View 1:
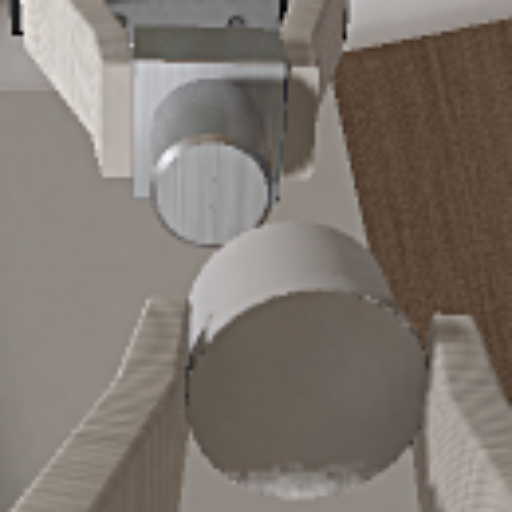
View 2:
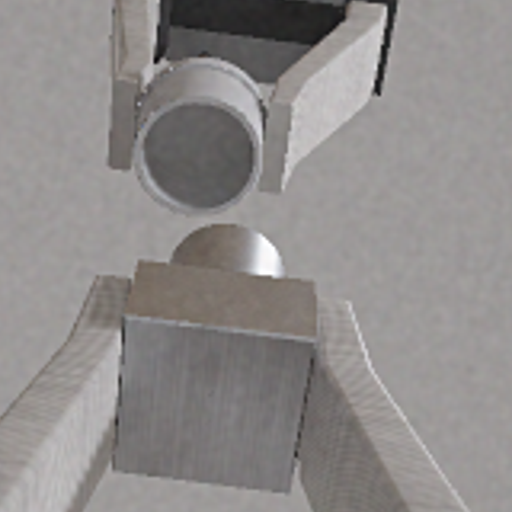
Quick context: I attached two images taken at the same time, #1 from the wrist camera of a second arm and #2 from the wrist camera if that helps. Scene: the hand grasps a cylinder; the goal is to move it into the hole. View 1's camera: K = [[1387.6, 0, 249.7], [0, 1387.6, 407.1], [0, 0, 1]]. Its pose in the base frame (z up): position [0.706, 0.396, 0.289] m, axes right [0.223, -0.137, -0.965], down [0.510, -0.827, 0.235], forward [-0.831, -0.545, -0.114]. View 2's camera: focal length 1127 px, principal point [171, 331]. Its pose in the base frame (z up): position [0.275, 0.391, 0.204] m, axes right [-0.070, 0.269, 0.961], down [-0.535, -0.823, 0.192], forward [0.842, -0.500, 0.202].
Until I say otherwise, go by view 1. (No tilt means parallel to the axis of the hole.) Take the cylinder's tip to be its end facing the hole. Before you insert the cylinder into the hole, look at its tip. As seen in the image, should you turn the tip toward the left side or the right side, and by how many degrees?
The right side, 2.4 degrees
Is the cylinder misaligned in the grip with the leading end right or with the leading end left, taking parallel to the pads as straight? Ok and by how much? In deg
2.2° left
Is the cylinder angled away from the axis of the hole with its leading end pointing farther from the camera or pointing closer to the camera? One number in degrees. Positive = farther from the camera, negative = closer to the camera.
0.6
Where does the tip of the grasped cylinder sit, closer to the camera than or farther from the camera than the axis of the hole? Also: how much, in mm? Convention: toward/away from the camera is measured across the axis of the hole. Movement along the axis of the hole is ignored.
1.6 mm farther
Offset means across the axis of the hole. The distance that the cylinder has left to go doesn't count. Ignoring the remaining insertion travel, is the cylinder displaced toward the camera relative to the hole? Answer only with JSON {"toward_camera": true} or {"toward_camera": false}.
{"toward_camera": false}
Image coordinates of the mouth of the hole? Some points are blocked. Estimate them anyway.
[288, 313]
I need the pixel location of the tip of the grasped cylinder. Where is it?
[212, 195]
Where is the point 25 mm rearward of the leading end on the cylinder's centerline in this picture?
[208, 142]
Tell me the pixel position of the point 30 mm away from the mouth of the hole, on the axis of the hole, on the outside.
[268, 228]
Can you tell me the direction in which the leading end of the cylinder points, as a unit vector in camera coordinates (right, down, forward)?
[0.05, 0.55, -0.83]
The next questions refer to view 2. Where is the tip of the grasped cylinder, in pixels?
[225, 273]
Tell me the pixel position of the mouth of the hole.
[197, 157]
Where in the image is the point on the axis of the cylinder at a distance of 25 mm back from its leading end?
[218, 334]
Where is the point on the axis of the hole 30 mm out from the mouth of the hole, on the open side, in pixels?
[192, 209]
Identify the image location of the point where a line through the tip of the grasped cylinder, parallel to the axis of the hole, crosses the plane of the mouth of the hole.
[228, 174]
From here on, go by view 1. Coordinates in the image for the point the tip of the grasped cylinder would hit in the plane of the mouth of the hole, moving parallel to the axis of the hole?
[236, 333]
